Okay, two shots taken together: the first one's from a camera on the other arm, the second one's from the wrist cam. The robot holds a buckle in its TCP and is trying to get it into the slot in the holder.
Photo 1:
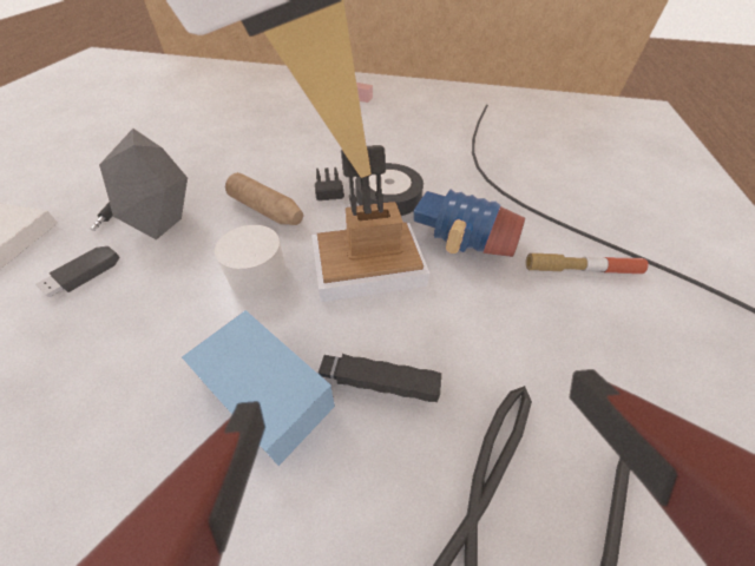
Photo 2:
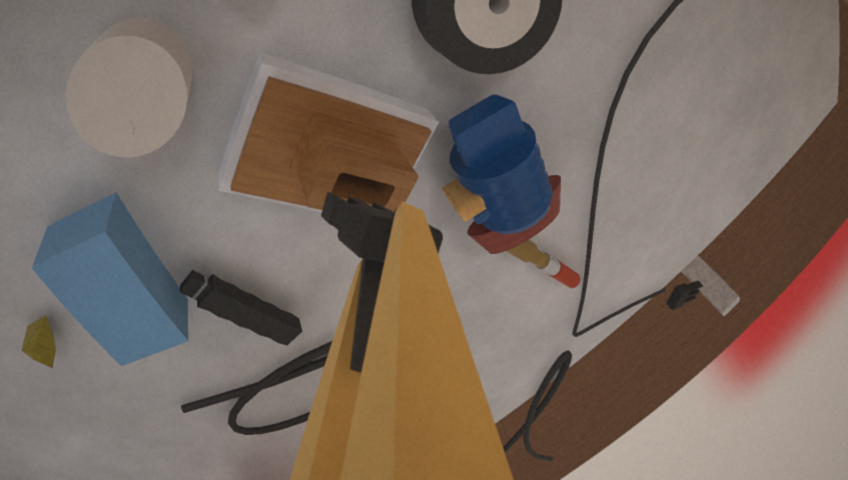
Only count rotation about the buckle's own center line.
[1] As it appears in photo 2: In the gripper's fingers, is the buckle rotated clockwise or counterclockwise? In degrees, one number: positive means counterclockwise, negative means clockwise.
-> -3
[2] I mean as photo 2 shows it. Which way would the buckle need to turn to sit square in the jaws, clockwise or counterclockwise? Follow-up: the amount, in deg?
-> counterclockwise, 3 degrees
